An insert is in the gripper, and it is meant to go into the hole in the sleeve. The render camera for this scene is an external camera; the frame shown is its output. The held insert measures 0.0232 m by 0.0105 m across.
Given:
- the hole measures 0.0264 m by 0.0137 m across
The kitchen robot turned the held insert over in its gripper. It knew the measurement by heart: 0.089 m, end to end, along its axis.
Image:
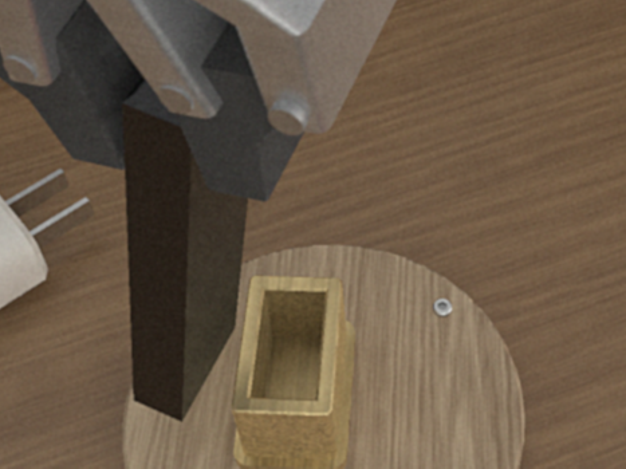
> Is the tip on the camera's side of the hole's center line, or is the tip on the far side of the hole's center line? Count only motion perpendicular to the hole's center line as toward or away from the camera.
camera's side

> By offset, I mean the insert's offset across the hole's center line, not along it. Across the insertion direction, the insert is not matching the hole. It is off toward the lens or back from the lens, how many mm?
Toward the lens, 6.9 mm.

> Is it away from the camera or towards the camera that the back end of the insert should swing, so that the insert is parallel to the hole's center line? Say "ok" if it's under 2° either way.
away

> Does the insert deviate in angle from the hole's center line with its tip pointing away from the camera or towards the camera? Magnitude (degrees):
away, 3°

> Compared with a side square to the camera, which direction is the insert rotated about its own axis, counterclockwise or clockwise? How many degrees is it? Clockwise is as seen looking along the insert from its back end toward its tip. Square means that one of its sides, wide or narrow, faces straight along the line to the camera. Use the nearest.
clockwise, 26°

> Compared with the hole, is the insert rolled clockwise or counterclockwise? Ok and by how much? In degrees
clockwise, 19°

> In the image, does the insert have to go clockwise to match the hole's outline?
No.

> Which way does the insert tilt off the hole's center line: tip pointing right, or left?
left

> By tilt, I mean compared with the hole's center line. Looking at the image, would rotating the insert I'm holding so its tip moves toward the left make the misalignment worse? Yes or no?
Yes
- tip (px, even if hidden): (185, 366)
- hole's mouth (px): (288, 341)
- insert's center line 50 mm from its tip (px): (191, 218)
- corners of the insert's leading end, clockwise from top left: (191, 317), (227, 333), (179, 417), (142, 400)
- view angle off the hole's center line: 31°
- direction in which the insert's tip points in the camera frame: [-0.14, 0.64, 0.76]
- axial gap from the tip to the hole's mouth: 12.2 mm
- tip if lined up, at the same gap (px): (284, 311)
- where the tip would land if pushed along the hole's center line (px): (194, 395)
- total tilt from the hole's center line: 10°
